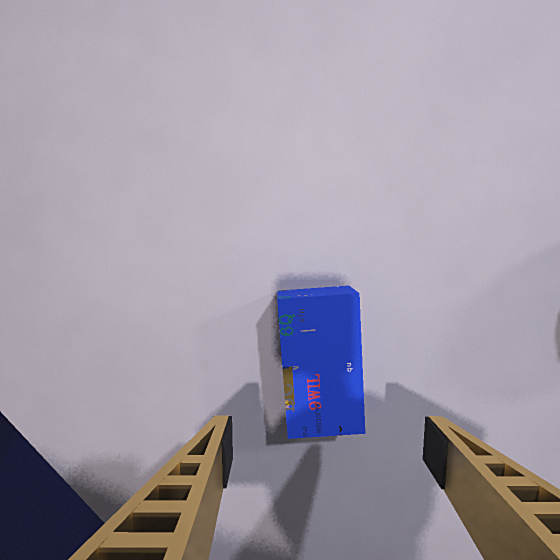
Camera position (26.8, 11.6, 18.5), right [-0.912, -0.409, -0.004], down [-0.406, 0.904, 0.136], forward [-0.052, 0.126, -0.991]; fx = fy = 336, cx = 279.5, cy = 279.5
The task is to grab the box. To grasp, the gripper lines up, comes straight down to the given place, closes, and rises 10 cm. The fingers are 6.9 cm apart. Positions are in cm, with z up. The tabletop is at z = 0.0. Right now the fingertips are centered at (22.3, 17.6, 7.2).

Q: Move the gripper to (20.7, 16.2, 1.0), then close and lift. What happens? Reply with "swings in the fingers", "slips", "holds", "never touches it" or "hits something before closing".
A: hits something before closing

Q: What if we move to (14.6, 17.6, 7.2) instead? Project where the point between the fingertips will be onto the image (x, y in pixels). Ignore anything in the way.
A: (514, 516)

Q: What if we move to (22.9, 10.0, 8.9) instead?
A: (431, 235)

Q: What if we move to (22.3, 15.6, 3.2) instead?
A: (334, 350)

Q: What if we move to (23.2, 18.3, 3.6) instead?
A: (294, 395)
